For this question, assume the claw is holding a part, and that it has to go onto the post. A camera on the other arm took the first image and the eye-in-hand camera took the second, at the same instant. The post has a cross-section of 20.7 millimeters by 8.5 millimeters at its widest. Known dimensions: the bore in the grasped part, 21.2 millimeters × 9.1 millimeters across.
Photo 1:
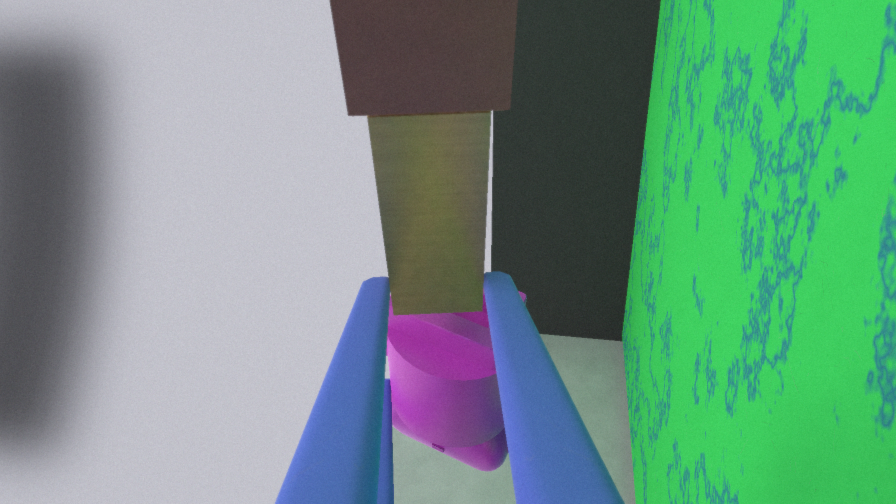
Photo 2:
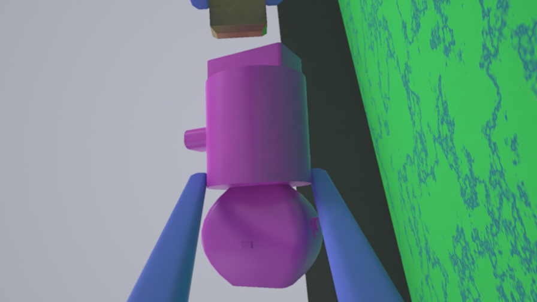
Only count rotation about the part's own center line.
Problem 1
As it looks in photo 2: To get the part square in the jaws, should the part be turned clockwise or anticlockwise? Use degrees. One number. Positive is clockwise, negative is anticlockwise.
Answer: 29
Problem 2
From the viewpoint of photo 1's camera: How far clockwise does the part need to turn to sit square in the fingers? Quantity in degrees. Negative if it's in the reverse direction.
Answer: -29
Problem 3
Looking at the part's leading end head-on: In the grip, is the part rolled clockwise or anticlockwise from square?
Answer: clockwise
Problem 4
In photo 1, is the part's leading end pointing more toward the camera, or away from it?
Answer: toward
